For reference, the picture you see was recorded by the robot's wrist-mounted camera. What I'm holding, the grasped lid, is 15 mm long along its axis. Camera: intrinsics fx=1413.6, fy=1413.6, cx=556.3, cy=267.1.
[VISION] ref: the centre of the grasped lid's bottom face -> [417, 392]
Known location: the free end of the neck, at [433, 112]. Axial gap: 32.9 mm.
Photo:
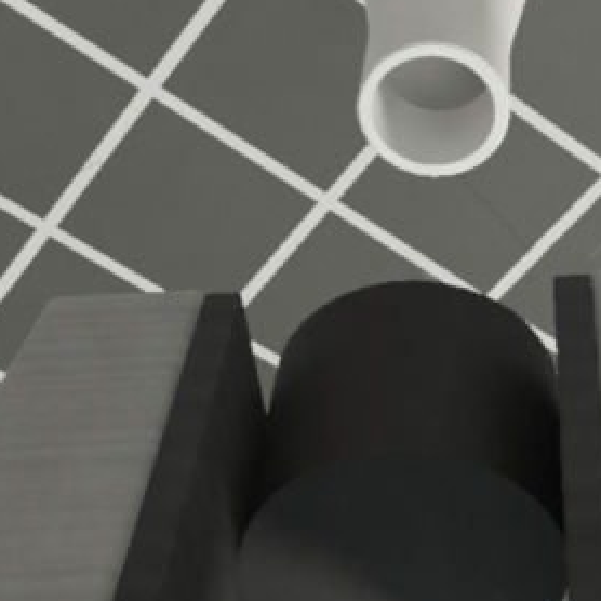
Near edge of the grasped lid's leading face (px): [428, 278]
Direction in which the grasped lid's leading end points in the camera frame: [-0.04, -0.57, 0.82]
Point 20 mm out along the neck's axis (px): [420, 251]
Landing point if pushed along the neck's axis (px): [439, 133]

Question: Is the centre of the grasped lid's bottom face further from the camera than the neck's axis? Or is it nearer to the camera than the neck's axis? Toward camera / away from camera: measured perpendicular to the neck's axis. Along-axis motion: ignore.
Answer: Further

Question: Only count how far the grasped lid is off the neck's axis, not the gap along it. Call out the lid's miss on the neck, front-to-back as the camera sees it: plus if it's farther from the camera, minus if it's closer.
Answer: +1.9 mm

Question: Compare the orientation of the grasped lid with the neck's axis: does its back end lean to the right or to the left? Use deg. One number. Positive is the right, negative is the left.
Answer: 0

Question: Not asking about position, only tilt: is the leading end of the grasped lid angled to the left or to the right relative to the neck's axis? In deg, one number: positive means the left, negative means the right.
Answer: 0

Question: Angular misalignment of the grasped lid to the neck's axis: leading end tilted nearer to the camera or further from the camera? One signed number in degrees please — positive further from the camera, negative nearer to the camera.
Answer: 0
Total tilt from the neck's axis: 0°
